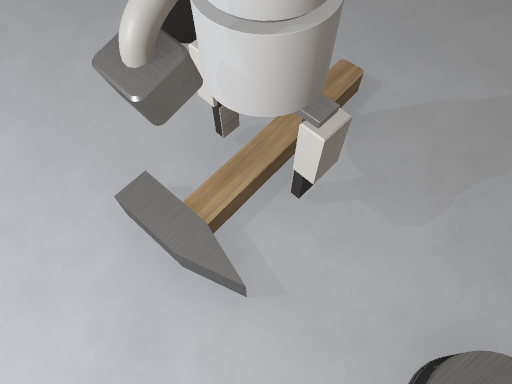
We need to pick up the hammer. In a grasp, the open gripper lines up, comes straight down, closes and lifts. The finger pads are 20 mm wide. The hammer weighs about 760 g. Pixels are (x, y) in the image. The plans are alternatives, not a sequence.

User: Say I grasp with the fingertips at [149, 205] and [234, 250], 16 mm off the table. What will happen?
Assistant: A finger hits the hammer on the way in.

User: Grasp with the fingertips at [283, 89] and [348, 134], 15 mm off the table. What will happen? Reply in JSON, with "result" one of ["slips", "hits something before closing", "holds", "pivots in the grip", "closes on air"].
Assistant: {"result": "pivots in the grip"}

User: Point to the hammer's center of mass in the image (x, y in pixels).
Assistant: [189, 218]
